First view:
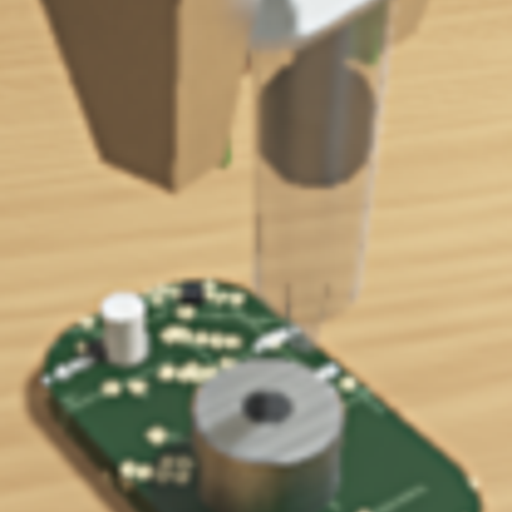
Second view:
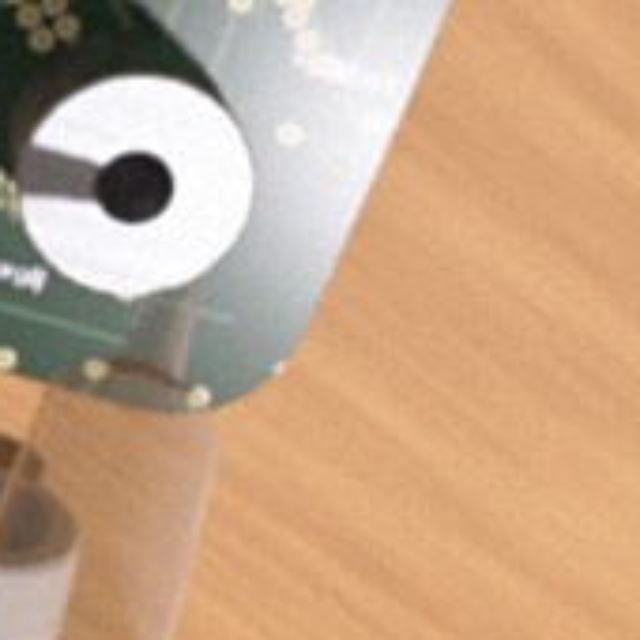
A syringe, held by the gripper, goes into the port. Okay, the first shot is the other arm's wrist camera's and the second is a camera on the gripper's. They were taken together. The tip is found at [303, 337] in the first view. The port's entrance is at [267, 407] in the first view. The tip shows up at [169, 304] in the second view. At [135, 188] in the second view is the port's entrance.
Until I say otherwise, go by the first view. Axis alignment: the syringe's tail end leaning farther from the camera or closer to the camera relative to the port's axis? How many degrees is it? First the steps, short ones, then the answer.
If it were straight, the syringe would be seen about 50° from end-on
It's seen about 28° from end-on
Its tail end leans 50 - 28 = 22° closer to the camera, so its tip points farther from the camera
=> closer, 22 degrees
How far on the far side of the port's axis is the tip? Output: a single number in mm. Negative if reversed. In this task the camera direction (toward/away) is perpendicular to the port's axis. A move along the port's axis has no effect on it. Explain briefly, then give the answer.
The first view: tip at [303, 337], port at [267, 407]
The second view: tip at [169, 304], port at [135, 188]
Let g be the gap along the axis, d the offset away from the first view's camera, and s the offset to the right in the first view
s ≈ 4.1 mm
In the first view it looks 8.4 mm out along the axis: 0.74 g + 0.67 d - 0.01 s = 8.4
In the second view it looks -0.2 mm across the axis (right is positive): 0.97 d + 0.25 s = -0.2
Solving: g = 12.6 mm, d = -1.3 mm
=> -1.3
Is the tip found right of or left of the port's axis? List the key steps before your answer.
Tip at [303, 337], port at [267, 407]
Gap along the axis ≈ 12.6 mm
Pushed straight in, it lands at [300, 415]
Its miss has a component of 33.0 px right
Scale that way ≈ 8.02 px/mm
Offset = 33.0 / 8.02 = 4.1 mm
=> right
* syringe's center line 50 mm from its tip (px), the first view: [319, 69]
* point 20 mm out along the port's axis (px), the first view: [270, 279]
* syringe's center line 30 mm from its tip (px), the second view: [68, 610]
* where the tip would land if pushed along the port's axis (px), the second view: [147, 236]
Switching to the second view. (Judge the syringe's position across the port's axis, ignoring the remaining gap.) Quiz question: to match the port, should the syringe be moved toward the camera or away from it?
Toward it
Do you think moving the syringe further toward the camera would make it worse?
No
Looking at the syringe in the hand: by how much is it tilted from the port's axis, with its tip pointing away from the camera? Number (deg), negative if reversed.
-6
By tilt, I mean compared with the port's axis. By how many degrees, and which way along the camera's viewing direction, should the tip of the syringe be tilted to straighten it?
6° away from the camera
